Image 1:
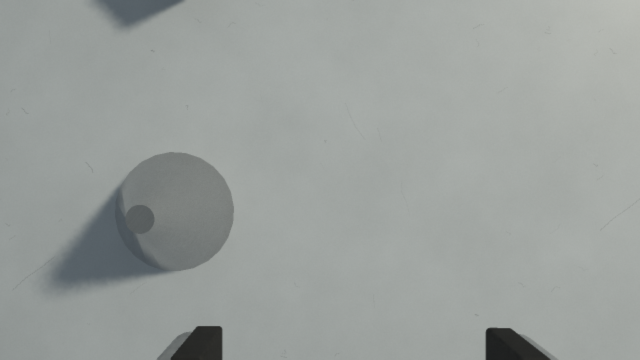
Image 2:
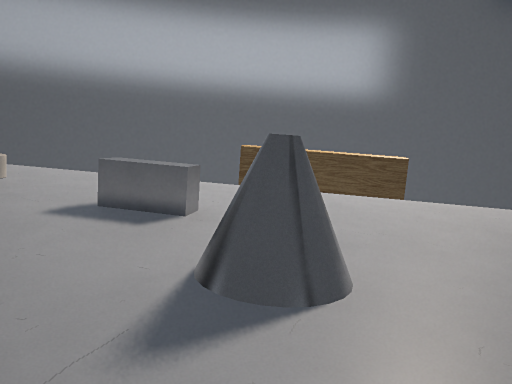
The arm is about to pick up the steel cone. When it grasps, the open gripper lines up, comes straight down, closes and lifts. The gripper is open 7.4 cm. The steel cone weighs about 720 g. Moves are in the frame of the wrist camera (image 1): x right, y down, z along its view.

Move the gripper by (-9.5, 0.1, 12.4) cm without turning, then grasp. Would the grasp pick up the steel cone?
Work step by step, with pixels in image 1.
Open fingertips: (78, 279) and (223, 280)
Their height above the table: 3.8 cm
Way in: clear.
Between the pads: nothing. They close 0.8 cm to the side of it.
Answer: No.

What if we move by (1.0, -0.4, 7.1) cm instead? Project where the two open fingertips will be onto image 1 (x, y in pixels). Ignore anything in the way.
(277, 290) and (457, 291)

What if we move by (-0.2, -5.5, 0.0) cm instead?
(215, 160) and (478, 162)
